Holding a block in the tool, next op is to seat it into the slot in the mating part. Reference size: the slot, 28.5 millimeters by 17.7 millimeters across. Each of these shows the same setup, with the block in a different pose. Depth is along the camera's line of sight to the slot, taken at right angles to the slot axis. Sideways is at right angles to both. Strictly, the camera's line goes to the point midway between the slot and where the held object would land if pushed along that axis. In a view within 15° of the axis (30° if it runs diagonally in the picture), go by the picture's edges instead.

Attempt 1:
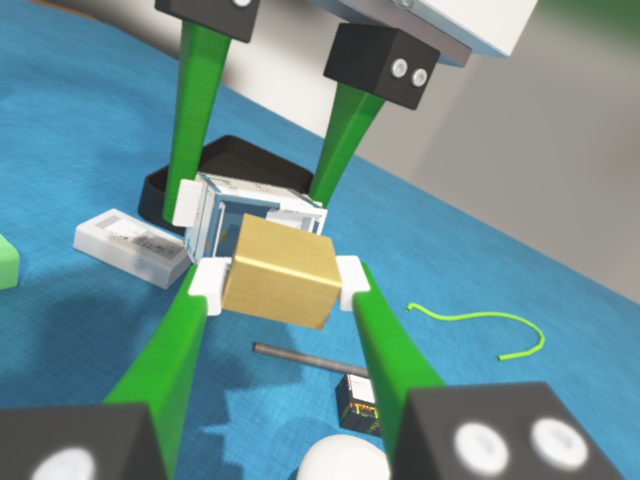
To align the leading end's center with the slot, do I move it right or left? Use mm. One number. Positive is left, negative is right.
1.9
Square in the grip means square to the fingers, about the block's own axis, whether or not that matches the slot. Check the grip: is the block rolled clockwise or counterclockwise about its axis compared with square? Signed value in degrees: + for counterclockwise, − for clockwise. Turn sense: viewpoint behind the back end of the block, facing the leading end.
-18
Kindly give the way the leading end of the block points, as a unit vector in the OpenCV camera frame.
[-0.09, -0.46, 0.88]

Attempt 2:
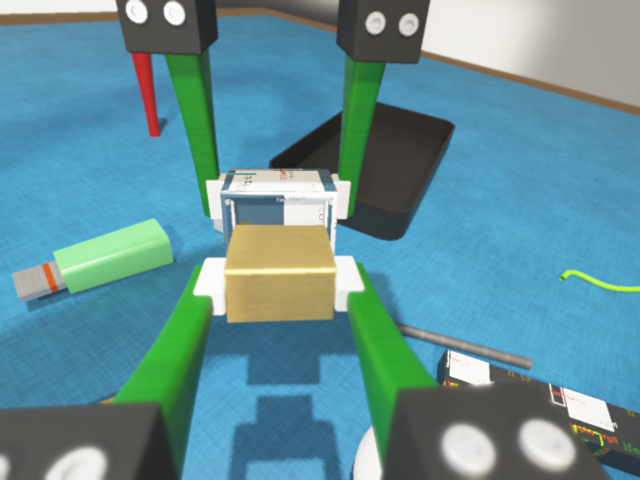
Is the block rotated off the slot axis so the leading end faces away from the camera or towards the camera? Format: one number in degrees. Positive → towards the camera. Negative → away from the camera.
0
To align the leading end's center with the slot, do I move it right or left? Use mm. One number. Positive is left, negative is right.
0.0
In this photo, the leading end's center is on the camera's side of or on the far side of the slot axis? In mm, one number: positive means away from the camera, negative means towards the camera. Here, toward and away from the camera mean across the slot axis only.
0.0
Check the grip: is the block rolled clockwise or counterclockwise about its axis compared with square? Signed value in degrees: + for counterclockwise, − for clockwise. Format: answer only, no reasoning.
0
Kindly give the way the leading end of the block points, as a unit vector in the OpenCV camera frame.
[-0.09, -0.46, 0.88]

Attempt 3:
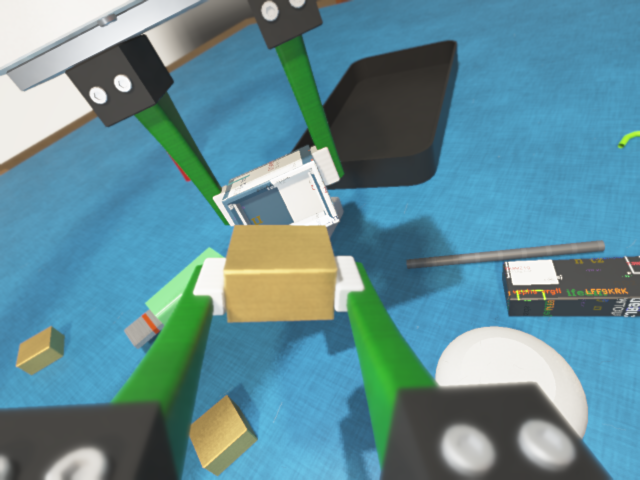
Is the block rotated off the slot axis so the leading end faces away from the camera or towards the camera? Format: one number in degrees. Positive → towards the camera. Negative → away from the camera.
0
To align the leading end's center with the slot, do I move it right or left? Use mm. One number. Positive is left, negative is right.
-0.6
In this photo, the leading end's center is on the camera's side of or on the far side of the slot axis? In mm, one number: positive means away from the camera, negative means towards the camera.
-1.4
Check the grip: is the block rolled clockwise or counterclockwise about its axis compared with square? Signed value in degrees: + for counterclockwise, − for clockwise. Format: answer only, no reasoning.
0
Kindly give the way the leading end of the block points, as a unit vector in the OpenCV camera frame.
[-0.09, -0.47, 0.88]

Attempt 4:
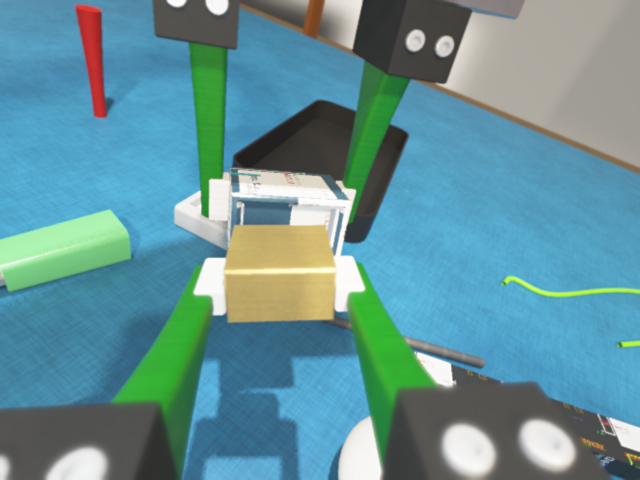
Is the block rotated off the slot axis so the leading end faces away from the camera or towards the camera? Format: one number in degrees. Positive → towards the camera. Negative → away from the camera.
-3
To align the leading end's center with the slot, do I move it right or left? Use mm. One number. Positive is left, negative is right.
-3.5
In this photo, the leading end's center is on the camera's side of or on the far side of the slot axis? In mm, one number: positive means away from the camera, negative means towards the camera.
-1.4
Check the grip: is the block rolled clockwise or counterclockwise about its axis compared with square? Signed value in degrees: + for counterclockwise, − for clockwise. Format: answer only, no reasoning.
0
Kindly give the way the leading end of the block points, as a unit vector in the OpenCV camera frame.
[-0.09, -0.46, 0.88]

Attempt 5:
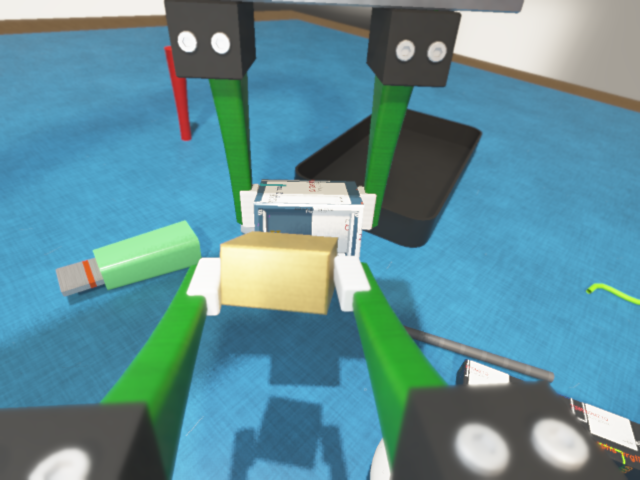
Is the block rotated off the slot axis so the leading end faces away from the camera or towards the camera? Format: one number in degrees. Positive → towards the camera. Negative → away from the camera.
-18
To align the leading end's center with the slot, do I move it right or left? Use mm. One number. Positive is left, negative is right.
-4.3
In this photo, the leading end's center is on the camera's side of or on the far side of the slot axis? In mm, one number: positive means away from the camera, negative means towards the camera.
-1.9
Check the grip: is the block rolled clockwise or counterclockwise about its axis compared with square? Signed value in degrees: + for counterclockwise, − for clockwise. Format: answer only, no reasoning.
-3
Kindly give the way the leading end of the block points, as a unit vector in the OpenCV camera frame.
[0.13, -0.17, 0.98]

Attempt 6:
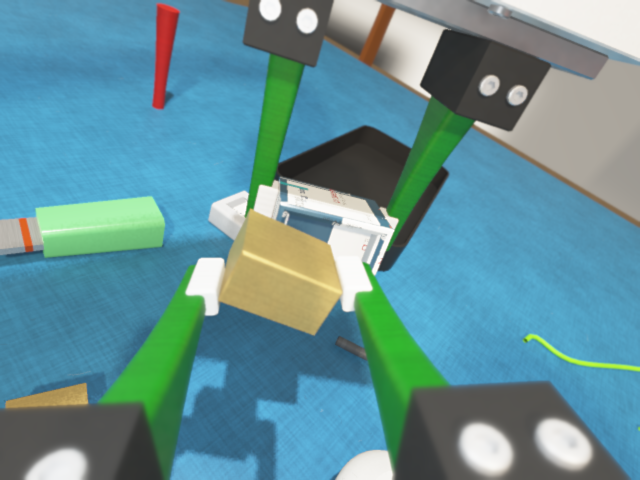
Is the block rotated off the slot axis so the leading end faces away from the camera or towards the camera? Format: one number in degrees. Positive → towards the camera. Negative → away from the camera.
0
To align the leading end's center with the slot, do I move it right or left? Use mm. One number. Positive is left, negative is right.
-13.4
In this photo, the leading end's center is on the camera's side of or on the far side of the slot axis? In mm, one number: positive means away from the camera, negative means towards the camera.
-6.5
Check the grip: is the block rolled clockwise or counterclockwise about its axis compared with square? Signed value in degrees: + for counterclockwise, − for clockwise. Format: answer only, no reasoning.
-27
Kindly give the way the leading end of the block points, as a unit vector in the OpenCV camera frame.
[-0.09, -0.46, 0.88]

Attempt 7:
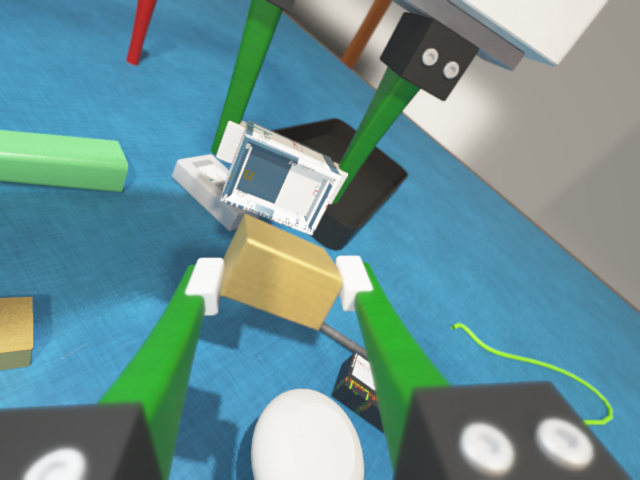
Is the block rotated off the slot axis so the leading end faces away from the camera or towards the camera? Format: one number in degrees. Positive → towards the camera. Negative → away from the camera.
-10
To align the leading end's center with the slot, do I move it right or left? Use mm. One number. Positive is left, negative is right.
-4.1
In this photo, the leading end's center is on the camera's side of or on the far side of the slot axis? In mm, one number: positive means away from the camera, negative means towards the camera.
8.6
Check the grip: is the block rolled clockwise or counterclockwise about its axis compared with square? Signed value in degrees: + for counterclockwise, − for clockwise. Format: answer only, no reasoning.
-27
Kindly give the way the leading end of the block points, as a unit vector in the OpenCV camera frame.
[-0.21, -0.31, 0.93]

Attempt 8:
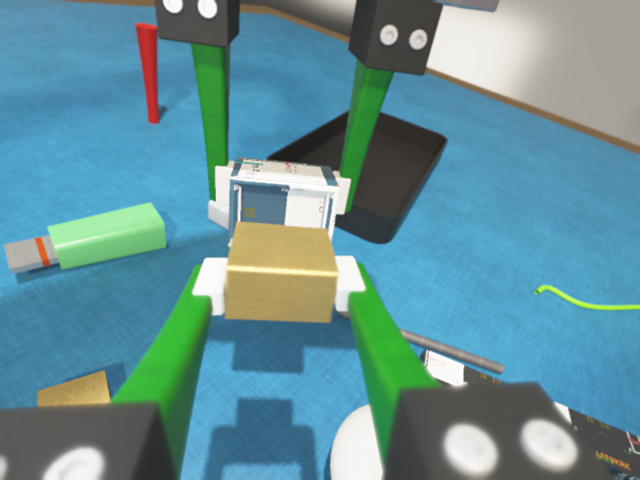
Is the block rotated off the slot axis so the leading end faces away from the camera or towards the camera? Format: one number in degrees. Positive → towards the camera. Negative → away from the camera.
0
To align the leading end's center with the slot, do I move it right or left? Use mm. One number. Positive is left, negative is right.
-0.8
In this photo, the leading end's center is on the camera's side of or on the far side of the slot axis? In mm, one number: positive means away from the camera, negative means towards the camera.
0.4
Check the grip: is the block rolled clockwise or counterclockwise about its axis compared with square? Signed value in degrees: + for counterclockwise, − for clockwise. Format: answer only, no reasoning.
-5
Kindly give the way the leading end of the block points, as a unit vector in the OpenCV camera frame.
[-0.09, -0.46, 0.88]
